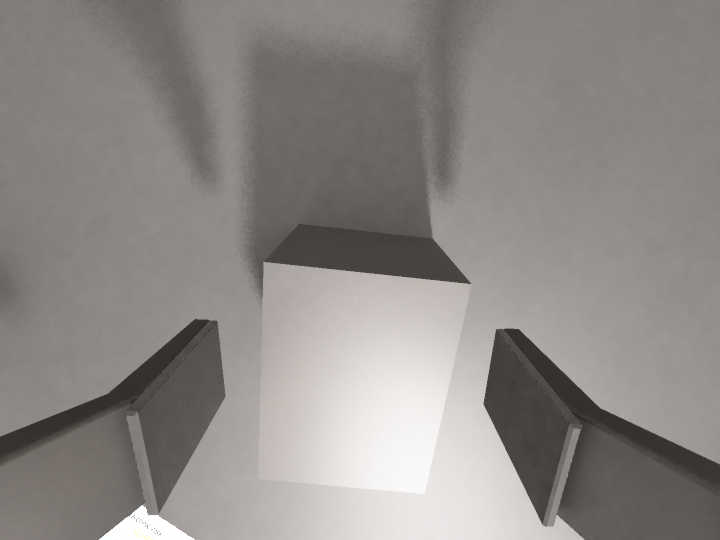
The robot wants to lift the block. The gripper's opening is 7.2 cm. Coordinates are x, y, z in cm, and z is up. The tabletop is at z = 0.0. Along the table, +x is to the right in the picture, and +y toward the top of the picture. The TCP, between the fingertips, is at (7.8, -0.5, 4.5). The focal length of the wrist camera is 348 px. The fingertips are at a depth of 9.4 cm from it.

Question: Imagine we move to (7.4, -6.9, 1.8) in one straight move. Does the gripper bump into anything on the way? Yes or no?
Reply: No

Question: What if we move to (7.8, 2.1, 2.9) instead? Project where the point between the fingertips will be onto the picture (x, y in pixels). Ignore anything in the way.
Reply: (356, 253)

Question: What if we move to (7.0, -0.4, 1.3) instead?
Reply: (336, 309)
